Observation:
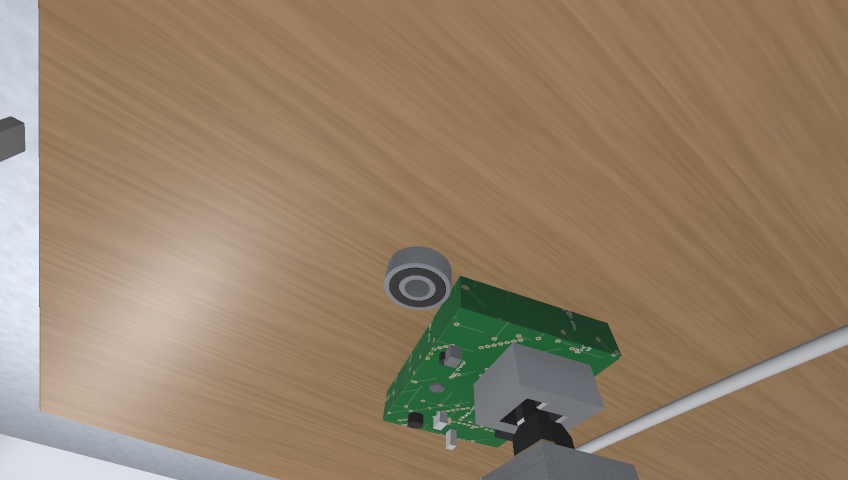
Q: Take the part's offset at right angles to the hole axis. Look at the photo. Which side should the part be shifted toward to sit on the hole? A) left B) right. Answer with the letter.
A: A
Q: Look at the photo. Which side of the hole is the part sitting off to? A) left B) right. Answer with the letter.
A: B
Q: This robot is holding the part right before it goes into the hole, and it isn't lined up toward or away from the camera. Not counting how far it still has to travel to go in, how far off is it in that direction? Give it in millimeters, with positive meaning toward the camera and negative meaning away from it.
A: +1.2 mm
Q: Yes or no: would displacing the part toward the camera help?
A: No
